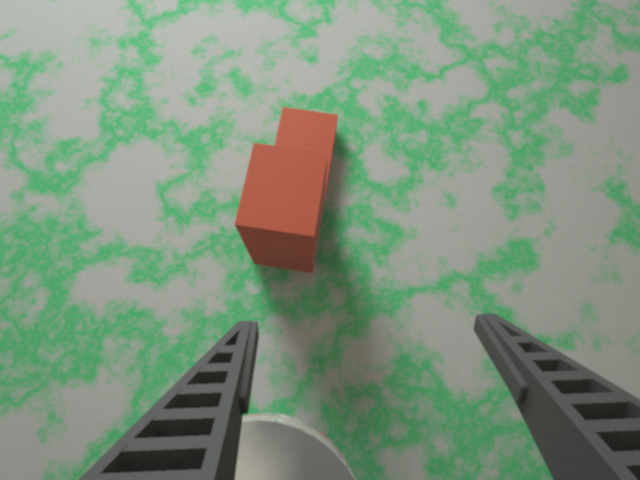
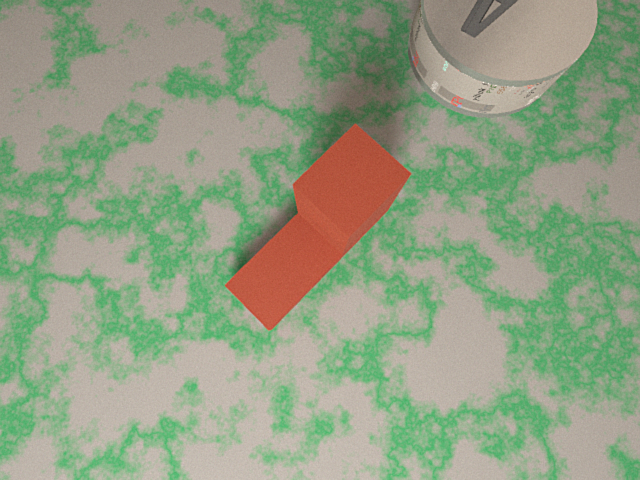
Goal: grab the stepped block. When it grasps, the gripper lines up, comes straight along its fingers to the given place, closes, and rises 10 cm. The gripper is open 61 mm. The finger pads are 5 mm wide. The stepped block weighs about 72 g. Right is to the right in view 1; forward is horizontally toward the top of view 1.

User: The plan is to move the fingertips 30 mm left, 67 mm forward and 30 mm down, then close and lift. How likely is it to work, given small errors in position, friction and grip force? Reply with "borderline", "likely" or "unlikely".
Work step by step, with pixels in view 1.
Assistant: Open fingertips: [199, 166] and [351, 163]
Their height above the table: 53 mm
Way in: clear.
The fingers overlap it by 7 mm from their tips.
Width at the pads: 31 mm
Once gripped, the pads press on it about 10° from head-on.
Weight: about 72 g
Center of mass: [291, 198]
The pads can hold that.
Answer: likely
